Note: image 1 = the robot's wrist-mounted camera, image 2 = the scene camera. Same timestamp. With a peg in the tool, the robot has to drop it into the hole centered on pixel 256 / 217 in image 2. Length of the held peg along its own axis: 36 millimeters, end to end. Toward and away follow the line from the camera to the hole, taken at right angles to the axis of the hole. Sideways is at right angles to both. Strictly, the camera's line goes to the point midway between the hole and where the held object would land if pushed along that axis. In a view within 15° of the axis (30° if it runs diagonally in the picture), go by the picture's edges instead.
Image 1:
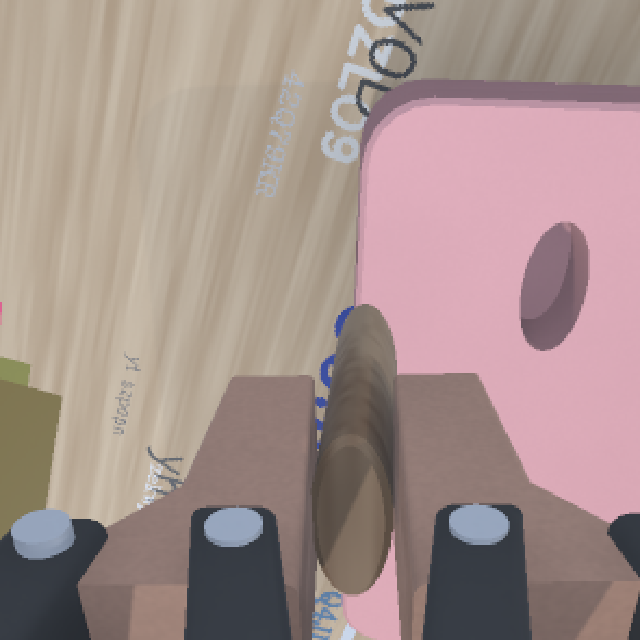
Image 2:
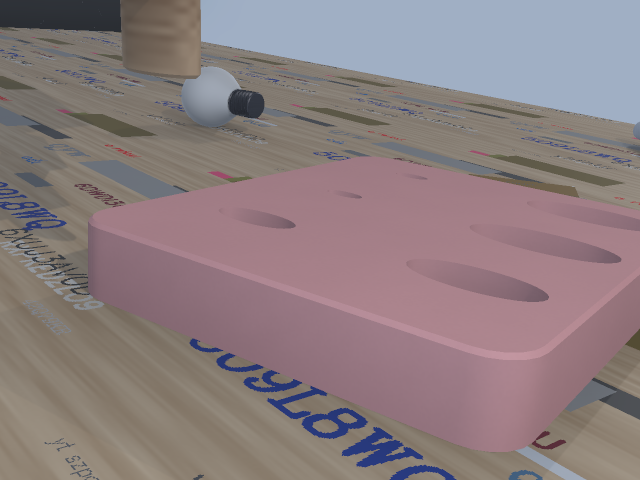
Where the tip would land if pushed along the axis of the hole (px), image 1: [362, 277]
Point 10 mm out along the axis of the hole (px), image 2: [258, 179]
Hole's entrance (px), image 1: [553, 289]
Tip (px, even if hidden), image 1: [365, 372]
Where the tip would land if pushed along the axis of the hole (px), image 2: [157, 242]
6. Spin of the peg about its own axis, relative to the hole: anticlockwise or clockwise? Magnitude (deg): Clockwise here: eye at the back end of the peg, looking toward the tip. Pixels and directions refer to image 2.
Anticlockwise, 3.0°
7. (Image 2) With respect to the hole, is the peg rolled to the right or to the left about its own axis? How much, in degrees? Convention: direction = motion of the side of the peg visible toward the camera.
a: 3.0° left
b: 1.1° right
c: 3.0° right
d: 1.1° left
c
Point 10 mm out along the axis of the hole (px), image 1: [566, 311]
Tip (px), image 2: [161, 73]
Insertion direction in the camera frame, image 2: [-0.08, 0.95, 0.29]
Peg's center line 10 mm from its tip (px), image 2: [160, 24]
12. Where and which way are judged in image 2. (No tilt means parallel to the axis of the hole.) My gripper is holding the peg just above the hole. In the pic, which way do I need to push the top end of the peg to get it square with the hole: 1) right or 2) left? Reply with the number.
1
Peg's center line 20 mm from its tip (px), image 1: [358, 446]
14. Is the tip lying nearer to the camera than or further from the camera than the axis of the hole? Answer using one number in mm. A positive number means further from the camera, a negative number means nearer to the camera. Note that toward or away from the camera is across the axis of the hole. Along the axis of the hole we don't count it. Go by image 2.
-24.2
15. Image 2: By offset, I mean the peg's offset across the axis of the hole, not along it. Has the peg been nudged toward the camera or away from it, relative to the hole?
Toward it
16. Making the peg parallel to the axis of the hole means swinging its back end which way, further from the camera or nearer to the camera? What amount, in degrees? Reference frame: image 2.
Further, 2.3°
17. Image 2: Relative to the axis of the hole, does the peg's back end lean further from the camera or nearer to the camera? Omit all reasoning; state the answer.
Nearer
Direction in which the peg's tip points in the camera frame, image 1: [0.08, -0.56, 0.83]
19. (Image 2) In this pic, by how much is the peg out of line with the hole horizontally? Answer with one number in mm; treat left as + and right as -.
+23.1 mm
